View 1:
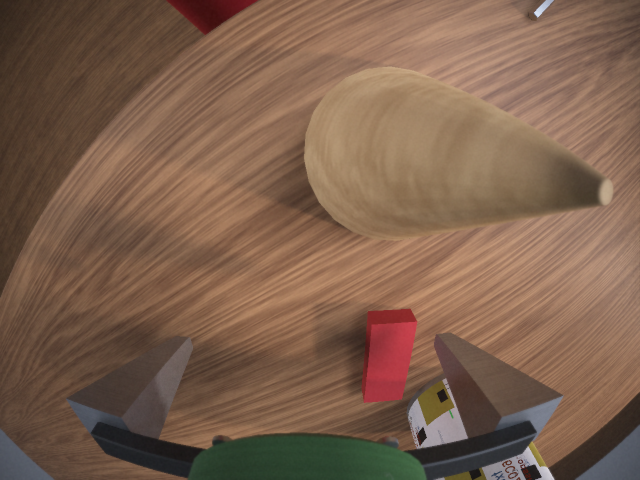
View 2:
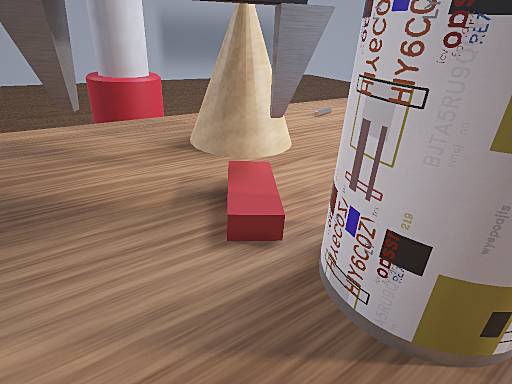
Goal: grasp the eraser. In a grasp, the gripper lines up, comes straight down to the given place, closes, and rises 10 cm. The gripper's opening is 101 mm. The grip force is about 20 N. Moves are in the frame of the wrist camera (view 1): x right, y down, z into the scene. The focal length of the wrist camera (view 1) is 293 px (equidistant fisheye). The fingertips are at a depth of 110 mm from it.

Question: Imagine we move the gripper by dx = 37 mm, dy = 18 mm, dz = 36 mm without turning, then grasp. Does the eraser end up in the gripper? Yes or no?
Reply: Yes

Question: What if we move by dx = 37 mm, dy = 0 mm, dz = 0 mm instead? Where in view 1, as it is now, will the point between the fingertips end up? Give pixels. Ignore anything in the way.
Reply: (404, 343)
